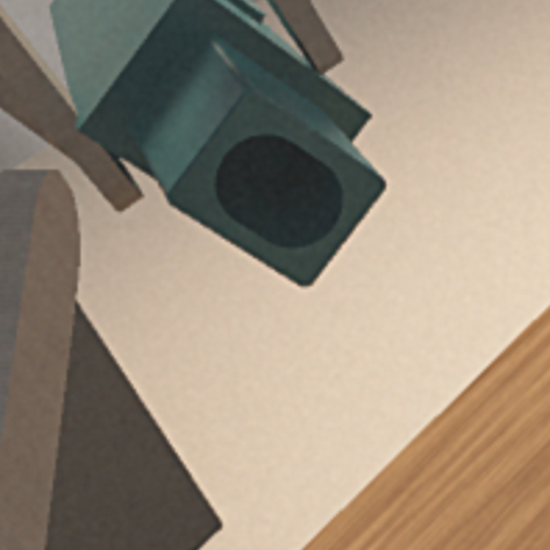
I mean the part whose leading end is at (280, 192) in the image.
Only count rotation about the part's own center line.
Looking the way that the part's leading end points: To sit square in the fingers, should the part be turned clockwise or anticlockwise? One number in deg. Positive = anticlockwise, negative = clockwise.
20
